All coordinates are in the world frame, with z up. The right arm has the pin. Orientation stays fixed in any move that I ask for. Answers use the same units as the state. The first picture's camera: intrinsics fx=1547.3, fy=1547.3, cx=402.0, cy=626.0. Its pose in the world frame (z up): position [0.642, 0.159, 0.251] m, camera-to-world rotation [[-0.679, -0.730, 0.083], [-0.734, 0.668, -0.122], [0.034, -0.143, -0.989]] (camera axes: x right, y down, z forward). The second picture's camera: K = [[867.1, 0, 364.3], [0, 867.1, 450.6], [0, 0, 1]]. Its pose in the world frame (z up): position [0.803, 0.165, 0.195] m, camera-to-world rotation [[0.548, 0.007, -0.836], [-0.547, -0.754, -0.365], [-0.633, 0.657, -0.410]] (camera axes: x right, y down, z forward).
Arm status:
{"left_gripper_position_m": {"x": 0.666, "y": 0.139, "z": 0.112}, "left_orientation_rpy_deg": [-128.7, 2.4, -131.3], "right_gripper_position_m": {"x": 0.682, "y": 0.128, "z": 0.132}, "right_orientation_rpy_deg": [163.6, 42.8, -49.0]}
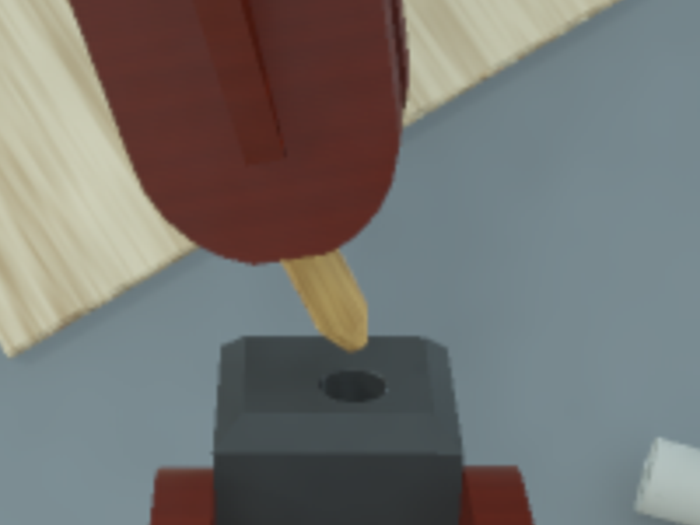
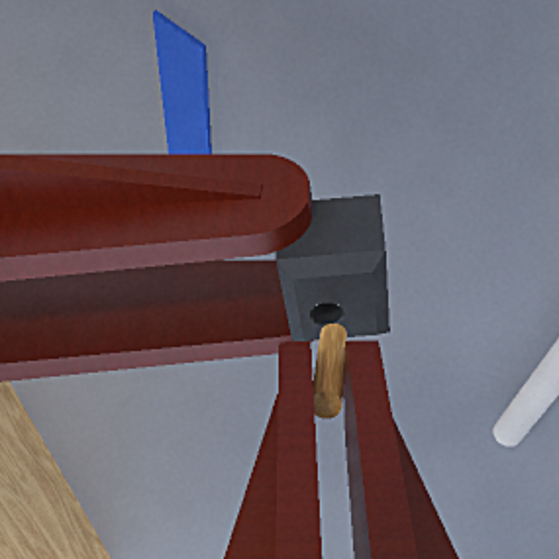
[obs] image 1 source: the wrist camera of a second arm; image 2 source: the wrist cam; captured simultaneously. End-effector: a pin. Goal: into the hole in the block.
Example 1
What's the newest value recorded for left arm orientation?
[-128.7, 2.4, -131.3]
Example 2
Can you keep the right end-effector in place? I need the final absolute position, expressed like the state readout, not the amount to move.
{"x": 0.682, "y": 0.128, "z": 0.132}
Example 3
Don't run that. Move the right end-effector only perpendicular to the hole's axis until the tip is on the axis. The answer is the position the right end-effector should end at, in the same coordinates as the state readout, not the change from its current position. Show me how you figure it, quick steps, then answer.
Now at {"x": 0.682, "y": 0.128, "z": 0.132}
Move by {"x": -0.001, "y": 0.001, "z": 0.001}
x: 0.682 - 0.001 = 0.681
y: 0.128 + 0.001 = 0.129
z: 0.132 + 0.001 = 0.133
So: {"x": 0.681, "y": 0.129, "z": 0.133}
